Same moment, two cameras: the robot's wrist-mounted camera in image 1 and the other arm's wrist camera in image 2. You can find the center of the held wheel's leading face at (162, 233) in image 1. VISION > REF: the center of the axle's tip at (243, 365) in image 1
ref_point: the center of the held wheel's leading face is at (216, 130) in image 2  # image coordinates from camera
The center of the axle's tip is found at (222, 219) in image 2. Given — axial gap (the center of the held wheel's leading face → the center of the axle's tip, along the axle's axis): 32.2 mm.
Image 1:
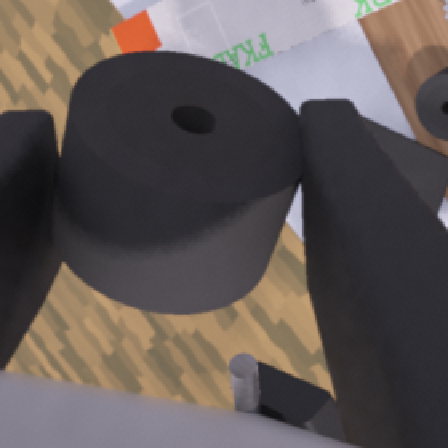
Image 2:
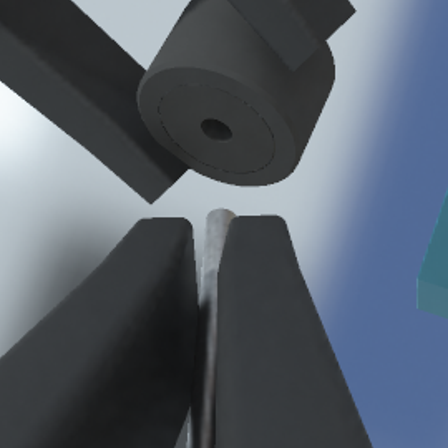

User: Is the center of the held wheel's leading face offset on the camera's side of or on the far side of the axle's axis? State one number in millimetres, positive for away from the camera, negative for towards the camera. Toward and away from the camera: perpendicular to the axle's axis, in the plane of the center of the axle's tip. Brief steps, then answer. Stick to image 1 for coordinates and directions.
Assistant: Image 1: leading end at (162, 233), axle at (243, 365)
Image 2: leading end at (216, 130), axle at (222, 219)
Let g be the gap along the axis, d the offset away from image 1's camera, and s the offset to the right in image 1
s ≈ -9.1 mm
In image 1 it looks 20.2 mm out along the axis: 0.48 g + 0.87 d + 0.05 s = 20.2
In image 2 it looks 16.2 mm out along the axis: 0.73 g - 0.48 d + 0.49 s = 16.2
Solving: g = 32.2 mm, d = 6.0 mm
=> 6.0

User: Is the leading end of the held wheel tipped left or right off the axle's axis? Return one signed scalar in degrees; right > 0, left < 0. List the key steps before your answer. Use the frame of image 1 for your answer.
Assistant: Leading end at (162, 233)
20 mm back along its center line: (192, 125)
If it were straight, that would be at (142, 139)
The difference has a component of 51.5 px right
At about 7.72 px/mm, that's 51.5 / 7.72 = 6.7 mm
Its back end leans asin(6.7 / 20) = 20° that way, so its leading end points left
=> -20

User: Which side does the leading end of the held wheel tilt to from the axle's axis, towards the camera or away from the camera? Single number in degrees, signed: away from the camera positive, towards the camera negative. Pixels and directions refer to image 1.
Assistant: -7

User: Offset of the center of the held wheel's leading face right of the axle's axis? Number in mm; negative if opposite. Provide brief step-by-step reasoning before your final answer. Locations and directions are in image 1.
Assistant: Leading end at (162, 233), axle at (243, 365)
Gap along the axis ≈ 32.2 mm
Pushed straight on, it lands at (185, 345)
Its miss has a component of 53.5 px left
Scale that way ≈ 5.88 px/mm
Offset = 53.5 / 5.88 = 9.1 mm
=> -9.1
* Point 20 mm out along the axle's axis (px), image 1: (235, 301)
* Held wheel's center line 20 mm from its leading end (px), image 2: (255, 57)
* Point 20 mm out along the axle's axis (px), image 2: (228, 132)
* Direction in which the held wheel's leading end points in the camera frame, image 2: [-0.31, 0.79, -0.52]
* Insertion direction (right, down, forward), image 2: [0.02, 0.76, -0.65]
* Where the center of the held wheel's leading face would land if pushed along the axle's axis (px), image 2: (205, 263)
